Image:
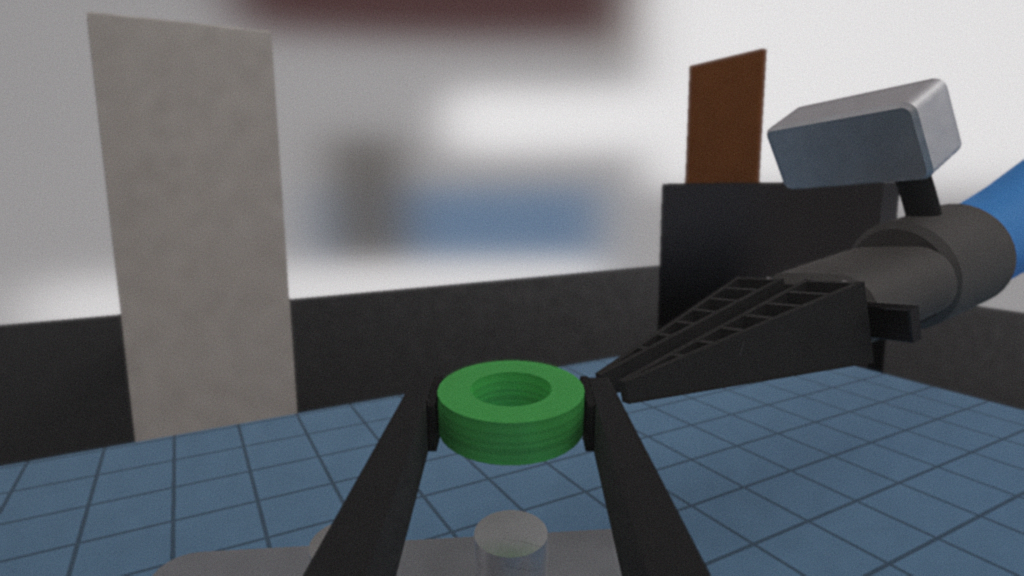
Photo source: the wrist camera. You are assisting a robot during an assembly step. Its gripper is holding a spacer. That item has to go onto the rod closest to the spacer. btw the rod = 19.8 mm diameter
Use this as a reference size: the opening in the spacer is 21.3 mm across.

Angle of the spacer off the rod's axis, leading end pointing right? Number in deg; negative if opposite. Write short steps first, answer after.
Leading end at (511, 427)
10 mm back along its center line: (511, 392)
If it were straight, that would be at (511, 392)
The difference has a component of 0.0 px left
At about 3.81 px/mm, that's 0.0 / 3.81 = 0.0 mm
Its tail end leans asin(0.0 / 10) = 0° that way
Answer: 0

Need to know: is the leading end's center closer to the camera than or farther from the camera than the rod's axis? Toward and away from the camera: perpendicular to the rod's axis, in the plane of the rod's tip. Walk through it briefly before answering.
Leading end at (511, 427), rod at (510, 532)
Gap along the axis ≈ 28.4 mm
Pushed straight on, it lands at (511, 520)
Its miss has a component of 12.1 px farther from the camera
Scale that way ≈ 2.32 px/mm
Offset = 12.1 / 2.32 = 5.2 mm
Answer: farther
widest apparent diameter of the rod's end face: 73 px
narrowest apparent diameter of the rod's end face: 47 px
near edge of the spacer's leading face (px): (511, 466)
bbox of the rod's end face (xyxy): [474, 510, 547, 557]
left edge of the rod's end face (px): (474, 532)
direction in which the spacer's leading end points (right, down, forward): [0.00, 0.97, 0.25]
